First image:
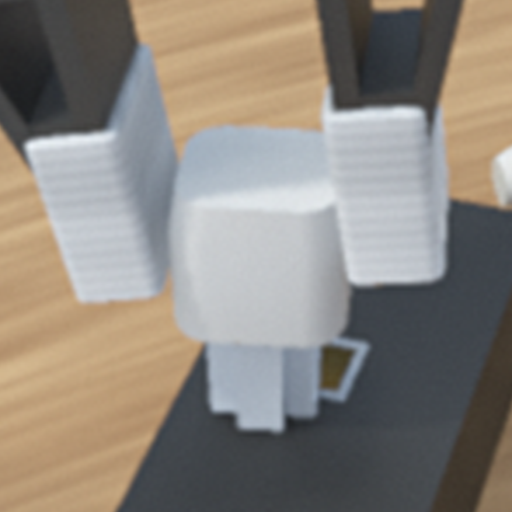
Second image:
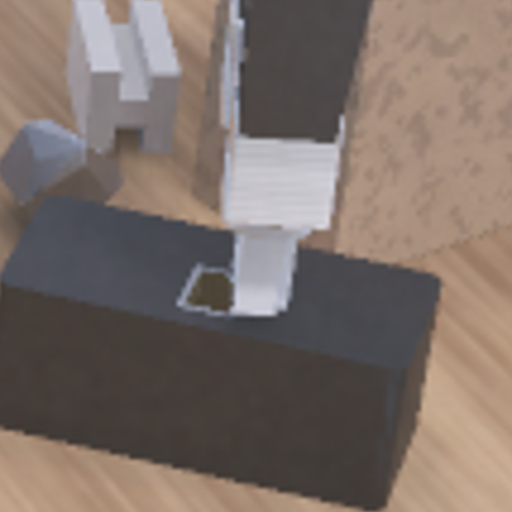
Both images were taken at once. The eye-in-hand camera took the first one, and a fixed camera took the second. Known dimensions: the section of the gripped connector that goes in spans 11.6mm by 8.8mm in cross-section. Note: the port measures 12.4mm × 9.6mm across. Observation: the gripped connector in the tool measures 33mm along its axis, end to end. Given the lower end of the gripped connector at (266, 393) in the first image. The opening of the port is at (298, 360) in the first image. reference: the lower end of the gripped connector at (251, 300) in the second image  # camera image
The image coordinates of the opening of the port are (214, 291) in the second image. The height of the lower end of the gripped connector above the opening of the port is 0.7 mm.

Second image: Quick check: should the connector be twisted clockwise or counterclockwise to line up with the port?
clockwise

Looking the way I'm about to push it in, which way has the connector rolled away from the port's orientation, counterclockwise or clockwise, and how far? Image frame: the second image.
Counterclockwise, 14°.

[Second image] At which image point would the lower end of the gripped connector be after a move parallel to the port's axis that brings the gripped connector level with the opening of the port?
(250, 304)

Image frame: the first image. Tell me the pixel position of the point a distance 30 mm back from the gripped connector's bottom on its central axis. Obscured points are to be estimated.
(261, 192)

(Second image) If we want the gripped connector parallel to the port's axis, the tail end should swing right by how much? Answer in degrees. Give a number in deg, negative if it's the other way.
-1

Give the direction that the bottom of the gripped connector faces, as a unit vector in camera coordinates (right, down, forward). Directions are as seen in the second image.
[-0.07, 0.89, 0.45]

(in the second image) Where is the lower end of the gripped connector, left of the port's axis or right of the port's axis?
right

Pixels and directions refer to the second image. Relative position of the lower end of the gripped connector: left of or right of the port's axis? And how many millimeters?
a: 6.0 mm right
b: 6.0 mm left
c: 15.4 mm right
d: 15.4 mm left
a

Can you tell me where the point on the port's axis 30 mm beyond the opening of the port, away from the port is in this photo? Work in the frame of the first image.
(277, 157)

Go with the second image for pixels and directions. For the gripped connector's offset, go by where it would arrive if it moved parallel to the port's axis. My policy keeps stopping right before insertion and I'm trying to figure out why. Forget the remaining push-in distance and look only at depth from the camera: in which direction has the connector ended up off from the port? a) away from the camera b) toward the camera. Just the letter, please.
b

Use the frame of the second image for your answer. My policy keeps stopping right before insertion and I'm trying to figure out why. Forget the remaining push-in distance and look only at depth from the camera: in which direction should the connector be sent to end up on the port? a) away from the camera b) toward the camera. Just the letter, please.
a

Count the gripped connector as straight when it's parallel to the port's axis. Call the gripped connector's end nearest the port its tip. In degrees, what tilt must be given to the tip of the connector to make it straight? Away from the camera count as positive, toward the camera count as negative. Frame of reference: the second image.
+5°

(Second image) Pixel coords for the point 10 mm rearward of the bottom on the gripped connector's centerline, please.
(260, 244)

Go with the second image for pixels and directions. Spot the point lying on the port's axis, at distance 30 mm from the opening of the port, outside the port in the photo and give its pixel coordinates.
(237, 127)

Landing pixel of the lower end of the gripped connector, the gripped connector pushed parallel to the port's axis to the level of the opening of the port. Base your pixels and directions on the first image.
(266, 396)
